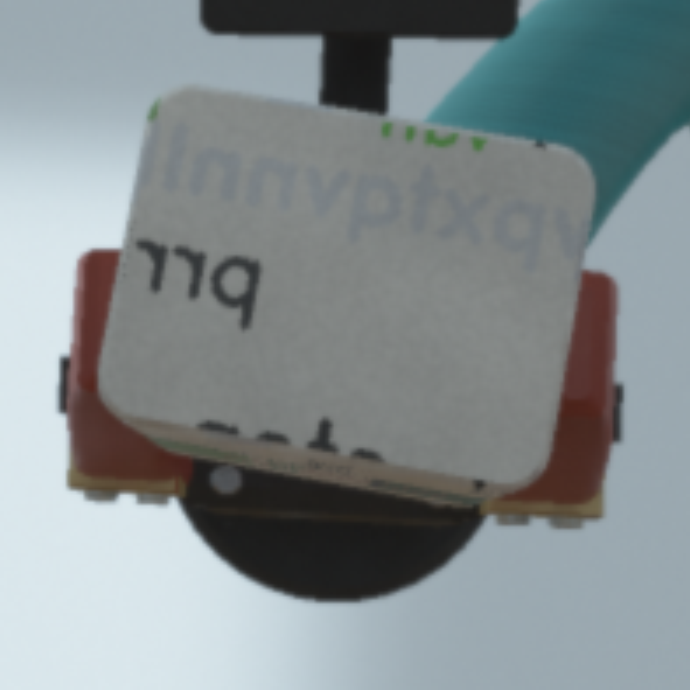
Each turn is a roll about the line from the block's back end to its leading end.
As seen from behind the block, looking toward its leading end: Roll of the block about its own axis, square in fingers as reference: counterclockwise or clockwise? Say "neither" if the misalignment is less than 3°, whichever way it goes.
Counterclockwise

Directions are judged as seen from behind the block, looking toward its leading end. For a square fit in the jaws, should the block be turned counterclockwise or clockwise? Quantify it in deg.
Clockwise, 7°

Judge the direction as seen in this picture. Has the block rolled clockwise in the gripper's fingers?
Yes
